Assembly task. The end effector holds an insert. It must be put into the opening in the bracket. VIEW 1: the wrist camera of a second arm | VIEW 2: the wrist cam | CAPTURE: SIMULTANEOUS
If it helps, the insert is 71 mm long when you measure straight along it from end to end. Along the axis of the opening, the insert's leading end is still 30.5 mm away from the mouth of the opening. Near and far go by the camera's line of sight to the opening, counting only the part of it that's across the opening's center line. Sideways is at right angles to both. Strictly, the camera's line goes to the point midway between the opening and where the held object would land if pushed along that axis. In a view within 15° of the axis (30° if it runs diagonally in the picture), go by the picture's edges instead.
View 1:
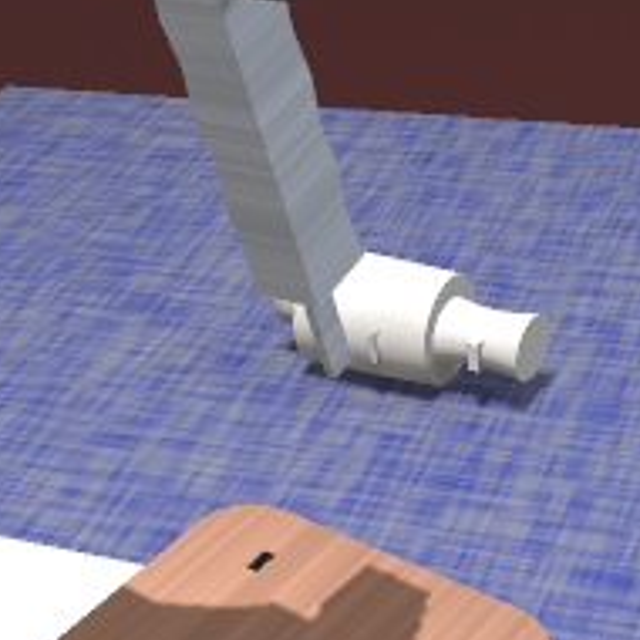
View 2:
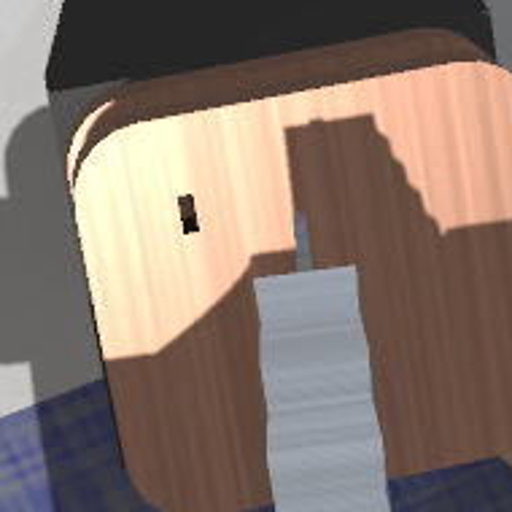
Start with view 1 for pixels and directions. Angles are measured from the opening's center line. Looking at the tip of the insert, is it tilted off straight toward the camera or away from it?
Away

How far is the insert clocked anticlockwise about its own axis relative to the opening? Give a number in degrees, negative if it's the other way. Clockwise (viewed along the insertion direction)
-1

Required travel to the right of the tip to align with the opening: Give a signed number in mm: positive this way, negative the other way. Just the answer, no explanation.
-10

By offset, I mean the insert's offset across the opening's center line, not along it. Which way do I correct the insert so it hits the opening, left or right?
left

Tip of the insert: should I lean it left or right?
Left.

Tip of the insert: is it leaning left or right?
Right.
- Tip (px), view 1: (339, 367)
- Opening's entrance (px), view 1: (260, 561)
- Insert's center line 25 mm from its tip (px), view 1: (287, 204)
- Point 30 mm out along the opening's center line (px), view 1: (259, 366)
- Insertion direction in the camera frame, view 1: [0.05, 0.82, 0.57]
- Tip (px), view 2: (300, 231)
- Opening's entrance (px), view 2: (188, 214)
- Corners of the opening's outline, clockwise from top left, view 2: (176, 196), (192, 193), (199, 231), (183, 234)
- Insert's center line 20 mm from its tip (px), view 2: (314, 353)
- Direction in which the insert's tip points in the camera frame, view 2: [-0.07, -0.50, 0.86]
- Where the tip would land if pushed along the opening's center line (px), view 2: (259, 157)
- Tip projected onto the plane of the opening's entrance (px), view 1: (335, 566)
